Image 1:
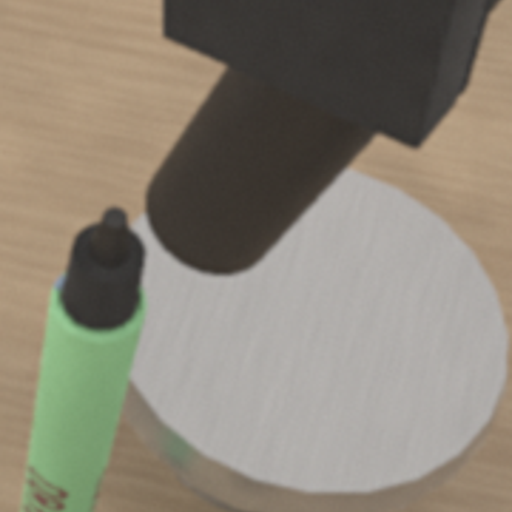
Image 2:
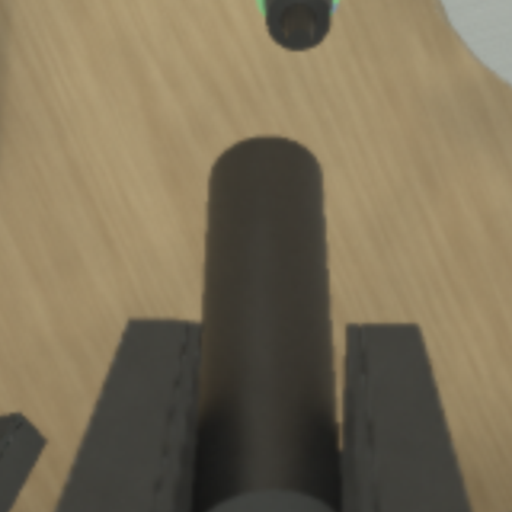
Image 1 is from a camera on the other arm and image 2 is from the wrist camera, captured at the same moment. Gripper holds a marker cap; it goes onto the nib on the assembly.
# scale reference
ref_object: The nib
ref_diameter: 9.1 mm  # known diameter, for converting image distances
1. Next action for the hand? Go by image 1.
Tilt the marker cap's back end 13° left and 4° farther from the camera, pivoting on its leading end. Shift the marker cap 9 mm left and 8 mm farther from the camera. Then guide it straight on.
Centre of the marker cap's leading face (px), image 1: (208, 216)
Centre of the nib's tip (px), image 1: (115, 216)
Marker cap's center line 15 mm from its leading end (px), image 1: (279, 126)
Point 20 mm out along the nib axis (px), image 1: (142, 83)
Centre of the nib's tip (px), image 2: (299, 39)
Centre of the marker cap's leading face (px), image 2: (266, 179)
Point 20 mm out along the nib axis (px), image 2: (301, 114)
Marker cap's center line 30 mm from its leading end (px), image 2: (267, 413)
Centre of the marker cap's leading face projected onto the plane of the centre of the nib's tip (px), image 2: (267, 126)
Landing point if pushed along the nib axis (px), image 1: (185, 293)
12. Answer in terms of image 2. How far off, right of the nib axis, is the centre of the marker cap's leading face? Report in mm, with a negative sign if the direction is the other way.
-4
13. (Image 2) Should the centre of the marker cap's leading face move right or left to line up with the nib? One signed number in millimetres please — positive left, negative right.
-4
